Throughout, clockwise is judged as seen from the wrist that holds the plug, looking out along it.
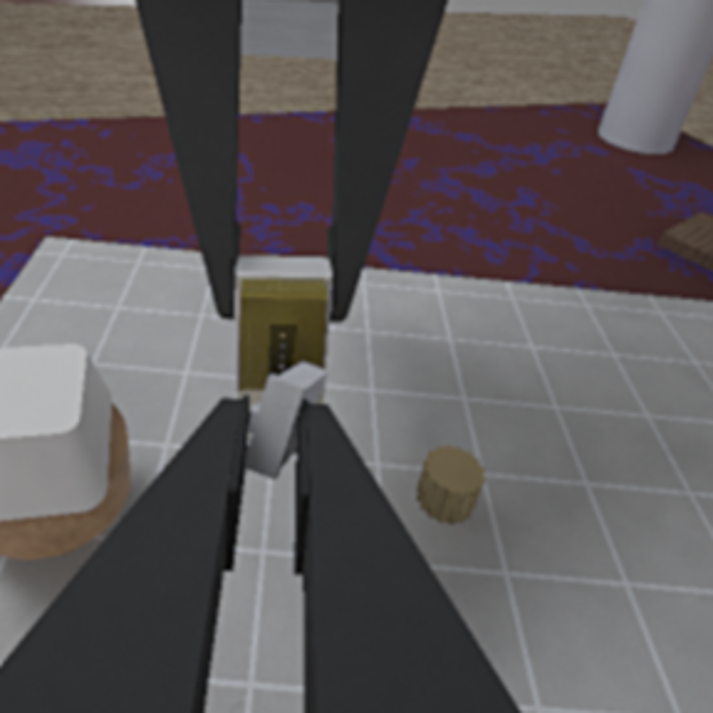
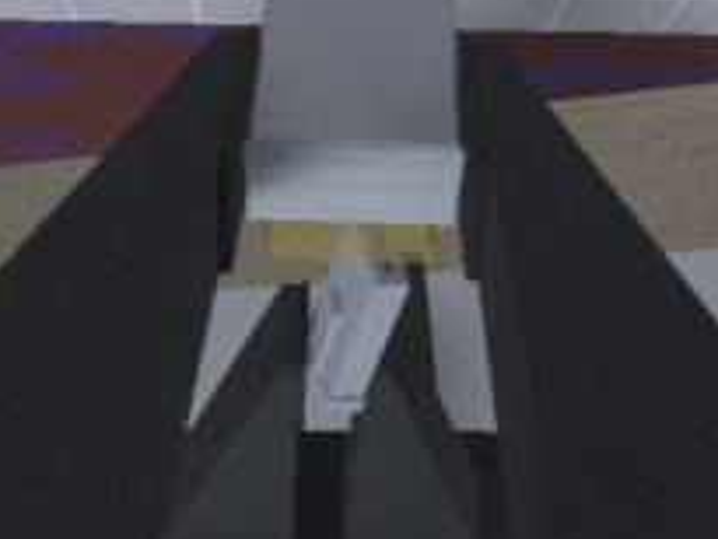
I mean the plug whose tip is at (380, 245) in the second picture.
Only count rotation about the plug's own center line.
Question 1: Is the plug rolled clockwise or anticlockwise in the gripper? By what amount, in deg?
13.2 deg clockwise
